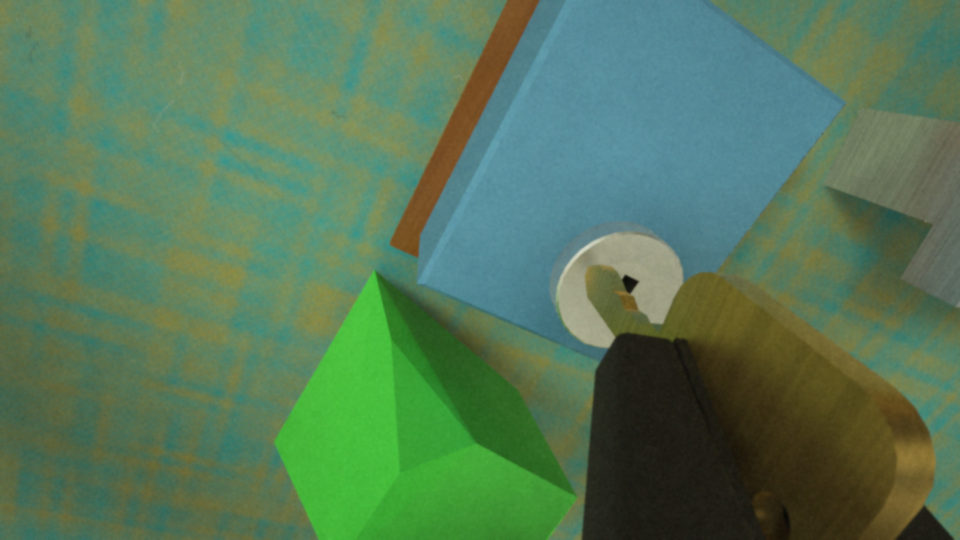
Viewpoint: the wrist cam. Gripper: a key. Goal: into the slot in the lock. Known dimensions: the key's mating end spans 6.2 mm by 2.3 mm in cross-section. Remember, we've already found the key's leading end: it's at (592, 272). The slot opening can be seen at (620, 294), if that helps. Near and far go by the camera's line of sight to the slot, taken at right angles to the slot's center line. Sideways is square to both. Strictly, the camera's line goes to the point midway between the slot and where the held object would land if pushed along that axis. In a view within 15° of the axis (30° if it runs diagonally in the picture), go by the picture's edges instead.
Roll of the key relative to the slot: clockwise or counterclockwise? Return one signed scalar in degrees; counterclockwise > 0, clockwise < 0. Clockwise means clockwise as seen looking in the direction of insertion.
17
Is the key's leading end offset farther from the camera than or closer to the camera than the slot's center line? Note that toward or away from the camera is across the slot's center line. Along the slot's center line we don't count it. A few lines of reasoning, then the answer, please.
Leading end at (592, 272), slot at (620, 294)
Gap along the axis ≈ 2.3 mm
Pushed straight in, it lands at (588, 266)
Its miss has a component of 41.0 px closer to the camera
Scale that way ≈ 5.05 px/mm
Offset = 41.0 / 5.05 = 8.1 mm
So: Closer
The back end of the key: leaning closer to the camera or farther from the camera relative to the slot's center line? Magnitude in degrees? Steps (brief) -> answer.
Leading end at (592, 272)
30 mm back along its center line: (689, 394)
If it were straight, that would be at (673, 387)
The difference has a component of 15.0 px farther from the camera
At about 6.89 px/mm, that's 15.0 / 6.89 = 2.2 mm
Its back end leans asin(2.2 / 30) = 4° that way, so its leading end points closer to the camera
So: Farther, 4 degrees
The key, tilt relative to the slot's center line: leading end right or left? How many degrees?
Left, 2 degrees
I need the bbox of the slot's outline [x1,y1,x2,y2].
[602, 274, 639, 313]
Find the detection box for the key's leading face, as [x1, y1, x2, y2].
[584, 266, 601, 278]
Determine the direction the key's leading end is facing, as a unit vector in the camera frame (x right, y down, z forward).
[-0.16, -0.46, 0.87]
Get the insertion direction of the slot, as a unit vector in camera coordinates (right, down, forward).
[-0.10, -0.43, 0.90]
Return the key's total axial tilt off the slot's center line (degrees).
4 degrees
